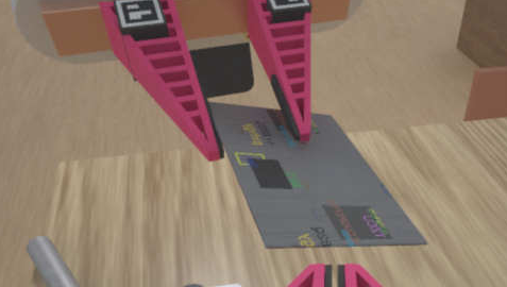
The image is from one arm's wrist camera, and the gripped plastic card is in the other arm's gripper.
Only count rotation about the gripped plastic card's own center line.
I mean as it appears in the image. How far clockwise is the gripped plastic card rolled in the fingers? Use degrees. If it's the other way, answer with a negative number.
+17
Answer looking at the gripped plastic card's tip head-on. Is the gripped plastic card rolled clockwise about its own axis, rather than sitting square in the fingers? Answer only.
yes
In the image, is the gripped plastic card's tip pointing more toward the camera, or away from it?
toward
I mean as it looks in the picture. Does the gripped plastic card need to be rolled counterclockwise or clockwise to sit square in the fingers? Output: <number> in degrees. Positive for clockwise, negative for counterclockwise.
-17
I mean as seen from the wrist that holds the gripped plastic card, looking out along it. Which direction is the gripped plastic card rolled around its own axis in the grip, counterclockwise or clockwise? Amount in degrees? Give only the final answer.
17 degrees counterclockwise
